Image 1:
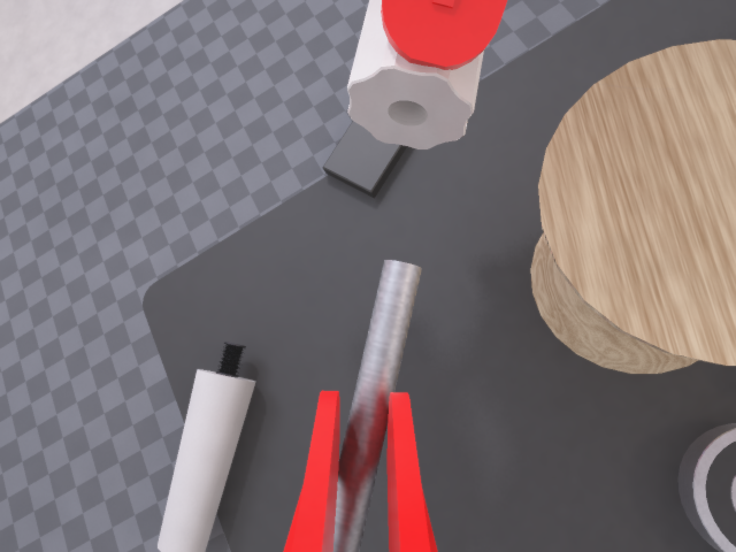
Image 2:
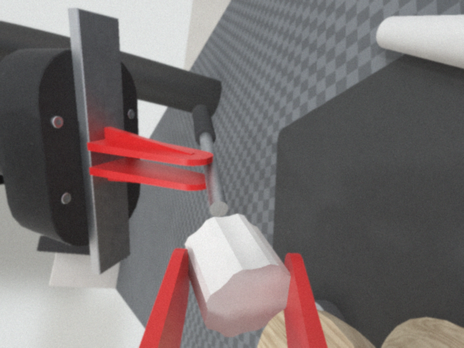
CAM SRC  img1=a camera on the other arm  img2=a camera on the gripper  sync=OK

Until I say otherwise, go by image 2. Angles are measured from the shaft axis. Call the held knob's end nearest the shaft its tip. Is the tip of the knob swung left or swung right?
It's swung left.
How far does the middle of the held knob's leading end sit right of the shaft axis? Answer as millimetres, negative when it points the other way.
-1.0
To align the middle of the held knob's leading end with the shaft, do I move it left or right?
right
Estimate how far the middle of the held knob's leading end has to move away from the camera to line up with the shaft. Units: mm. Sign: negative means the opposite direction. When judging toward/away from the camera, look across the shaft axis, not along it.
5.2
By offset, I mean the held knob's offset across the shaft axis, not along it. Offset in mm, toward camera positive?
5.2 mm
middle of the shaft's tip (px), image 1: (403, 264)
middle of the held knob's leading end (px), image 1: (407, 113)
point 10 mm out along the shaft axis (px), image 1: (415, 207)
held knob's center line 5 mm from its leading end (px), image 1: (412, 89)
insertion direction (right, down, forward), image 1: [-0.22, 0.97, -0.07]
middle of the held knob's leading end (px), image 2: (222, 246)
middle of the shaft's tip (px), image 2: (218, 209)
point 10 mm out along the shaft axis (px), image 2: (222, 226)
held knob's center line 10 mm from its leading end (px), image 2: (235, 272)
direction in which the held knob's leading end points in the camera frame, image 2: [-0.34, -0.46, 0.82]
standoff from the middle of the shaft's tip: 24.8 mm
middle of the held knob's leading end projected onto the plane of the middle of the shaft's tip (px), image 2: (213, 197)
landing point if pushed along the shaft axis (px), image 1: (375, 256)
